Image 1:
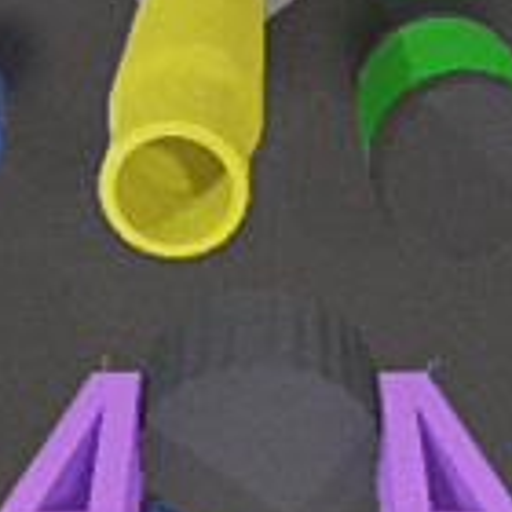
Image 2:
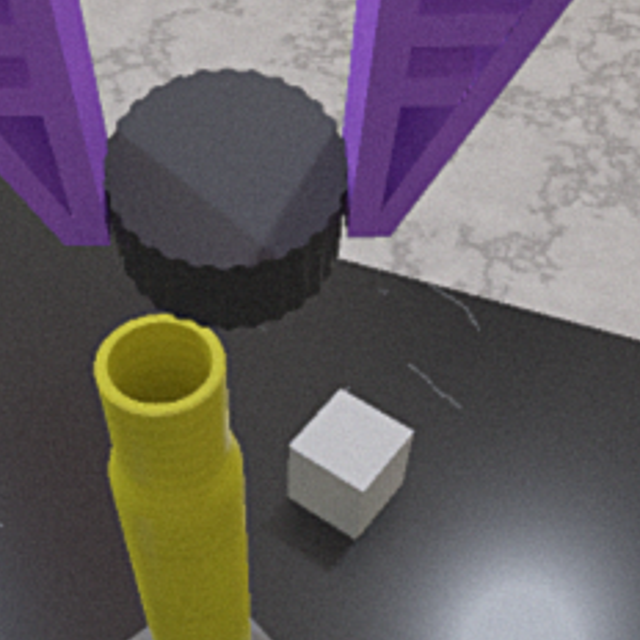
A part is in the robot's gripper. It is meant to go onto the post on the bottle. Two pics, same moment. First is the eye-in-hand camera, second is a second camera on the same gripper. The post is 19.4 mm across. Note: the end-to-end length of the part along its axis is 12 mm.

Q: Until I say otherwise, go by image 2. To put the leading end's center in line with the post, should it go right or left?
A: left
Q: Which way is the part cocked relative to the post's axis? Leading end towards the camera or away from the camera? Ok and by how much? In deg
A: away, 11°
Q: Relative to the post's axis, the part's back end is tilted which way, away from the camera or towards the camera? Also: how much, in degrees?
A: towards, 11°
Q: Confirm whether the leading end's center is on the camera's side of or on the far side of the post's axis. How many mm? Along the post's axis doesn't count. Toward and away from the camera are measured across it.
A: camera's side, 9 mm
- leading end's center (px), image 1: (259, 379)
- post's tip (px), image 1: (173, 191)
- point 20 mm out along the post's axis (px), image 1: (162, 260)
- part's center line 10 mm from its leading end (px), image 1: (259, 444)
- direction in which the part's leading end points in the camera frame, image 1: [0.00, -0.60, 0.80]
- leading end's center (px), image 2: (229, 233)
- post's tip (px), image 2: (159, 362)
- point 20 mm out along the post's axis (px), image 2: (144, 263)
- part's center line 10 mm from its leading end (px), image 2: (226, 174)
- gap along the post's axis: 33 mm
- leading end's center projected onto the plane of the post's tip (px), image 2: (238, 405)
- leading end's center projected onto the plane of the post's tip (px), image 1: (260, 249)
